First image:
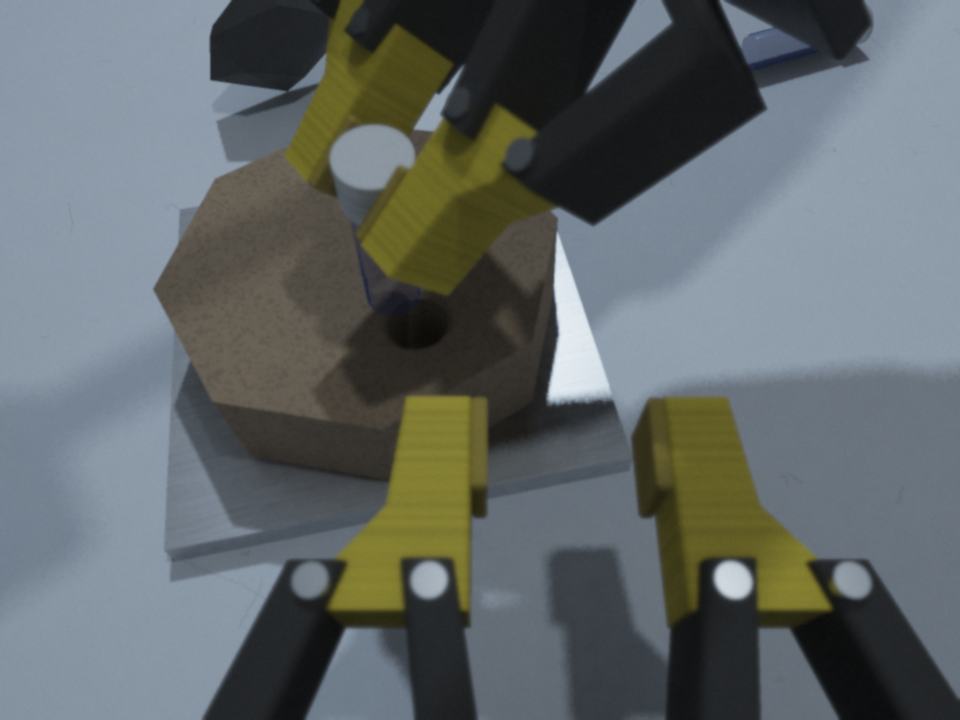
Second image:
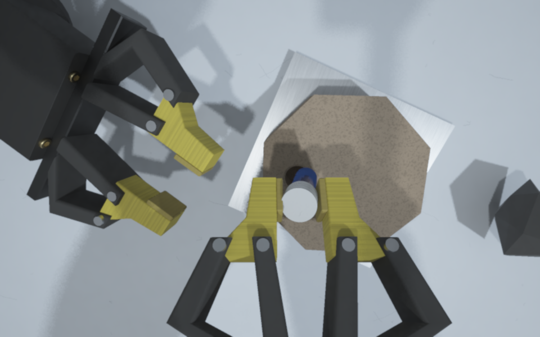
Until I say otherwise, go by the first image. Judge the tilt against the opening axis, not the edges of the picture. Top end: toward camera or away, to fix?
away
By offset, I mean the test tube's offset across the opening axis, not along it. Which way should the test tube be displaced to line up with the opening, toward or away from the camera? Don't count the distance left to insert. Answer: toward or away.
toward
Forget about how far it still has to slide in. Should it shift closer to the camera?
Yes
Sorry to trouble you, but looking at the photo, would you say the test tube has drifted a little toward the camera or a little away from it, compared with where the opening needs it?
away
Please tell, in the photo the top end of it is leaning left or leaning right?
right
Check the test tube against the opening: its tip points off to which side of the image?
Left
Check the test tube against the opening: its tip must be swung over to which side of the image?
Right
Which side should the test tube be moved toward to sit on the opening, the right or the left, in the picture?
right
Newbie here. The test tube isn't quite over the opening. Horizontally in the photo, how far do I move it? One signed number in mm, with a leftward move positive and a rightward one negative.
-3.6 mm
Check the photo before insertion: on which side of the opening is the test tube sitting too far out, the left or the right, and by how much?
The left, 3.6 mm
